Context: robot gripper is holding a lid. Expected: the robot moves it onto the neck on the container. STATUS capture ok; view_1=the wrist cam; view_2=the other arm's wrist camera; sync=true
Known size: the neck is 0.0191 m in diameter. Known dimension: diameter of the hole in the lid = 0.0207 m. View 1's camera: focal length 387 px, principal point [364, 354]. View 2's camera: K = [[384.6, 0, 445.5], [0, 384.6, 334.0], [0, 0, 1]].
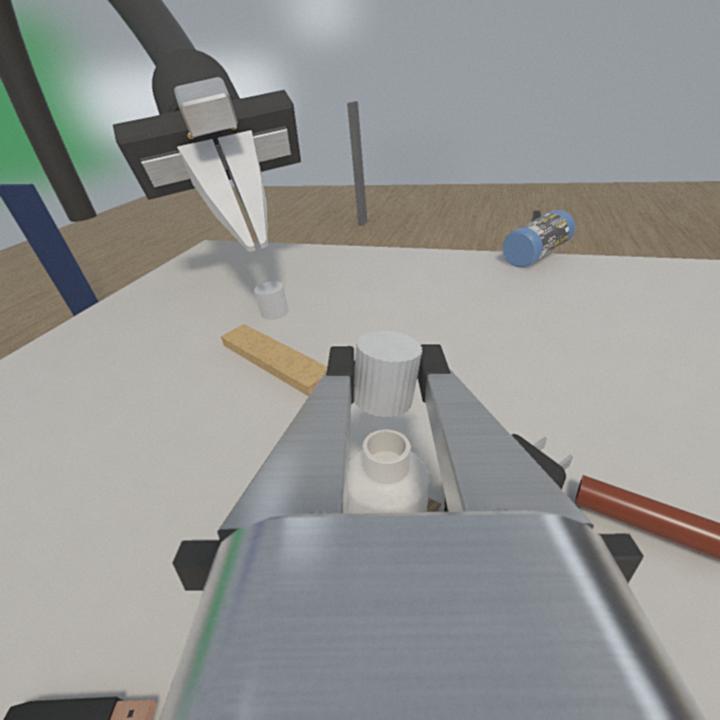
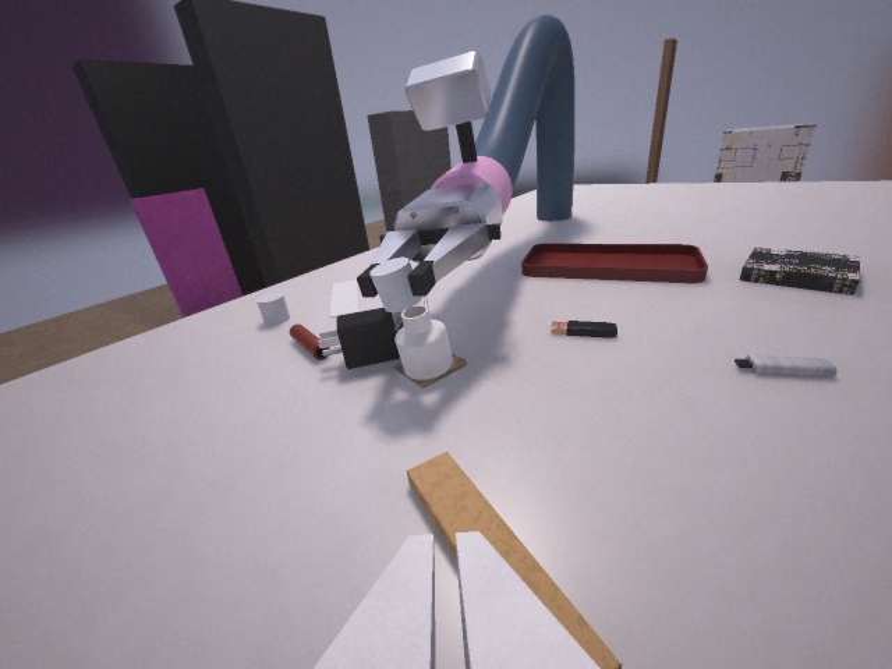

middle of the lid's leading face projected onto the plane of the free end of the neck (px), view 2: [409, 321]
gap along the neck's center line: 14.1 mm
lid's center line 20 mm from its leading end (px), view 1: [387, 355]
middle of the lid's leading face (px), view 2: [403, 302]
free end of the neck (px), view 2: [414, 311]
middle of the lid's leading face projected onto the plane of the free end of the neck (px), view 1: [382, 424]
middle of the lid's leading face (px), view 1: [382, 398]
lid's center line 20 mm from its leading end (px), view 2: [392, 273]
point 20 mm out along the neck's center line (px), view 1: [386, 405]
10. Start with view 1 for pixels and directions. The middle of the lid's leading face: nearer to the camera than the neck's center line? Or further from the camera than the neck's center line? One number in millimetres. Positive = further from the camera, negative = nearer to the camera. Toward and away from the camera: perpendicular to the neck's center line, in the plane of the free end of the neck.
12.2
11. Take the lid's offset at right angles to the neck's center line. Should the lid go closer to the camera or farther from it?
Closer
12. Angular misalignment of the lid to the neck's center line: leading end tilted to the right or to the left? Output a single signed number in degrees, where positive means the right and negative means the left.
-6
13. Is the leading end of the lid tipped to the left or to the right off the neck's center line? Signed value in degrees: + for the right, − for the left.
-6
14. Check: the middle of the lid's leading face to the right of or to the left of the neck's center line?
left
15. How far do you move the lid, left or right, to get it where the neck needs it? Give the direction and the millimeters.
1.8 mm right
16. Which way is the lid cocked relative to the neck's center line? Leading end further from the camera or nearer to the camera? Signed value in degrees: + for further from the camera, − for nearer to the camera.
-1
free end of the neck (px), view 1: [386, 445]
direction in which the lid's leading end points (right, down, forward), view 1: [-0.08, 0.87, 0.49]
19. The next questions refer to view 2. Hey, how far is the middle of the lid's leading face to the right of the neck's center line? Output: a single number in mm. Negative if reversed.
-5.1
